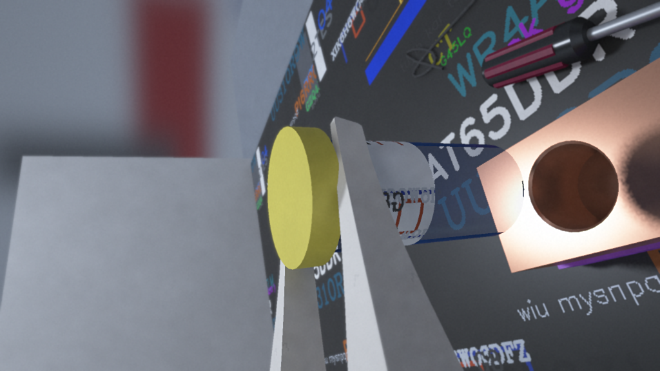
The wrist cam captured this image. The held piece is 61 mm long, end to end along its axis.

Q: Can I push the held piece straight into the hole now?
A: Yes. It's lined up and straight, so slide it straight in.
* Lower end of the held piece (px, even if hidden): (487, 190)
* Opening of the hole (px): (568, 186)
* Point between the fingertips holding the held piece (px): (317, 165)
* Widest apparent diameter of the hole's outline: 87 px
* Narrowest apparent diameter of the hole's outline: 84 px
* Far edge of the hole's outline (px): (530, 187)
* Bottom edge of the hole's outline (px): (570, 229)
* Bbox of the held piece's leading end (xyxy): [457, 149, 522, 231]
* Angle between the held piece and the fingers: 79°
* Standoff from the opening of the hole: 36.6 mm
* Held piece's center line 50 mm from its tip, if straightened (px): (330, 195)
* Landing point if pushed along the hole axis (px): (569, 187)
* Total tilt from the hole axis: 0°
